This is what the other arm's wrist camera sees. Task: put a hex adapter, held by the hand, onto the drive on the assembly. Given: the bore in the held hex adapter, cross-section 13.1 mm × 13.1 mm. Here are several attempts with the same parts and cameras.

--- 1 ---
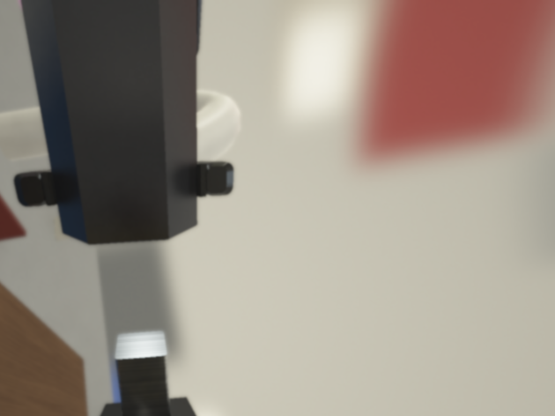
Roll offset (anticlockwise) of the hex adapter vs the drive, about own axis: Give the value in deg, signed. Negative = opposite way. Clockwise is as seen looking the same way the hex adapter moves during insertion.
0

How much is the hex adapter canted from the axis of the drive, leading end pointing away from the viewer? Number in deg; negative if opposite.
0

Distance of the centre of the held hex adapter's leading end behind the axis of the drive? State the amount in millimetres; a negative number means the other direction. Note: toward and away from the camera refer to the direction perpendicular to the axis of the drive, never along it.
0

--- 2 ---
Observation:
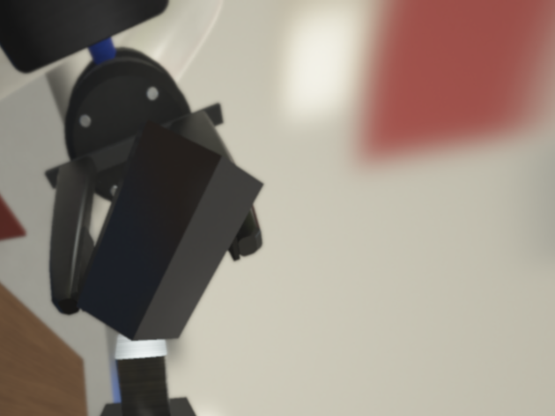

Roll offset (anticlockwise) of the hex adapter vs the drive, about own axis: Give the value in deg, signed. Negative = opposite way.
-25

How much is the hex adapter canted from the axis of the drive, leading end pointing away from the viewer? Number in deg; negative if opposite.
+4

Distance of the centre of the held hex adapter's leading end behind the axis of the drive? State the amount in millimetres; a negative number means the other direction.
+3

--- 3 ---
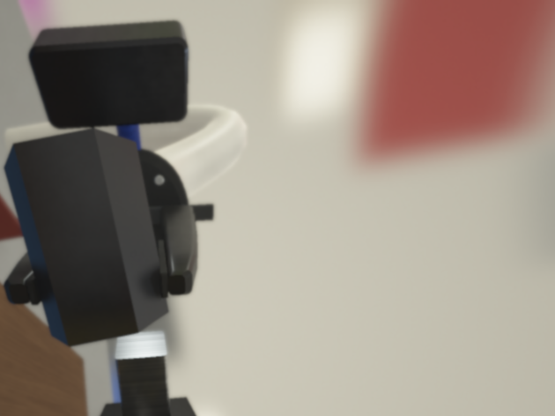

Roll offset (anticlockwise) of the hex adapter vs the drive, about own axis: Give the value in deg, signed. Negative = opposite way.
+1

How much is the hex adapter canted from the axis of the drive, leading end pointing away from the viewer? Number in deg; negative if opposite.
-13

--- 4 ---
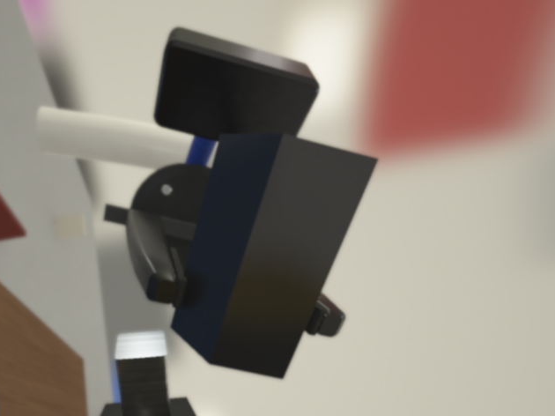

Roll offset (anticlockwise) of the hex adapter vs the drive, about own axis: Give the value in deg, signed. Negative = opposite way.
-5

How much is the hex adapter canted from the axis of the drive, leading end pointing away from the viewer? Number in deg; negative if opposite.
-4

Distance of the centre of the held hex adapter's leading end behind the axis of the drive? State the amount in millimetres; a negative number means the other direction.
-7

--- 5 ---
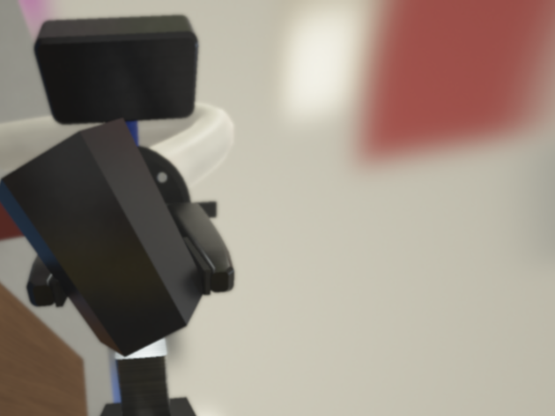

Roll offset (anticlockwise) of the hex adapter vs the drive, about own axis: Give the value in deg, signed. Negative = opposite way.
+1

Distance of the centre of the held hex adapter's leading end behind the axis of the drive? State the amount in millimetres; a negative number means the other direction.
-1

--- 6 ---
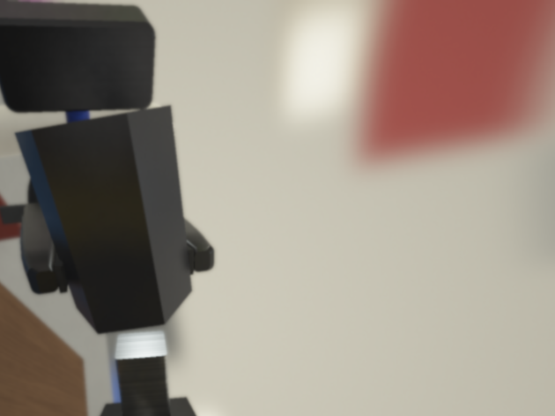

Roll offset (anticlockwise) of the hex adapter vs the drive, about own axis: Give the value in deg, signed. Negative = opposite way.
-3

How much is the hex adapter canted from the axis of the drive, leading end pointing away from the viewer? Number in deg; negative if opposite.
+7

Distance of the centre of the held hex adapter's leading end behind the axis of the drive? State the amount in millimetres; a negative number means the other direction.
+3

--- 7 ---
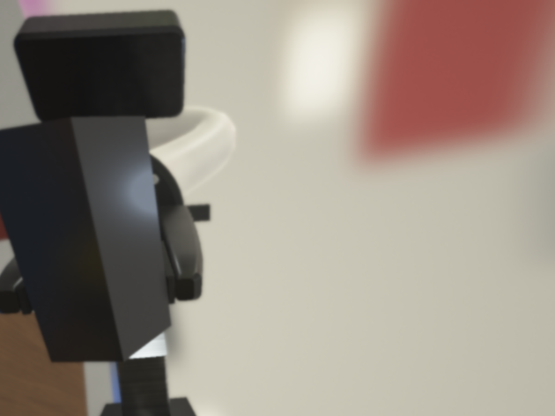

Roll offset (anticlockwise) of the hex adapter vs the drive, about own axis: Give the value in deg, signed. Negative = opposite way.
-12

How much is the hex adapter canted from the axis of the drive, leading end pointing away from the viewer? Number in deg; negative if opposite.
+2

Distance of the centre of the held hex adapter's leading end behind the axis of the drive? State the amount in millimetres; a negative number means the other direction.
-6

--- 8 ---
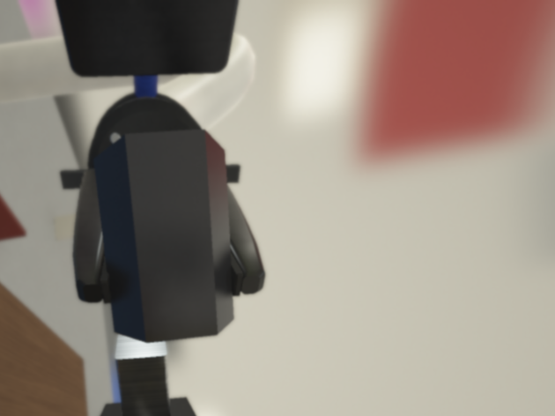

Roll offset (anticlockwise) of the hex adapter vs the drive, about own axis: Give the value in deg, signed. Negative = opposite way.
+2

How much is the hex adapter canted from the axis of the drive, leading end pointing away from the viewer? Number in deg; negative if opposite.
-15

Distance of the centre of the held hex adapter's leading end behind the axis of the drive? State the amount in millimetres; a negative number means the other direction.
-2
